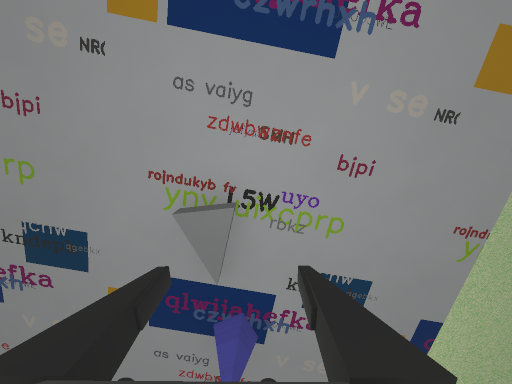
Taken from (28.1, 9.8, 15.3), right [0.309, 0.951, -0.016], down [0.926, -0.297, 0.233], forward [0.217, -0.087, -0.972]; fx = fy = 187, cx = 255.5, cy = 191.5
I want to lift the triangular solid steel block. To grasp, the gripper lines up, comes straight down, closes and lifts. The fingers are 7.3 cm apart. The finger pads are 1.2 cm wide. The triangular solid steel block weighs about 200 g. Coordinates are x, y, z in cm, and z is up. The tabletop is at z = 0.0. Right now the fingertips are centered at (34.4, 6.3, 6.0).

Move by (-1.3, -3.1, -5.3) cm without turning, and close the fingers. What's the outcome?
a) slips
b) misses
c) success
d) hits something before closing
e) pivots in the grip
c

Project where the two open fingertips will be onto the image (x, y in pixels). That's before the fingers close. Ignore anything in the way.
(159, 230) and (245, 229)

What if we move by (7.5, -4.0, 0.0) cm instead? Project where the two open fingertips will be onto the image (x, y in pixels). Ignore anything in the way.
(161, 381) and (268, 382)

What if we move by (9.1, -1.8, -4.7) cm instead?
(215, 327) and (294, 327)

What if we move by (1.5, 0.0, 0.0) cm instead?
(181, 296) and (304, 295)

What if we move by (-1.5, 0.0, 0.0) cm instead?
(159, 252) and (290, 251)
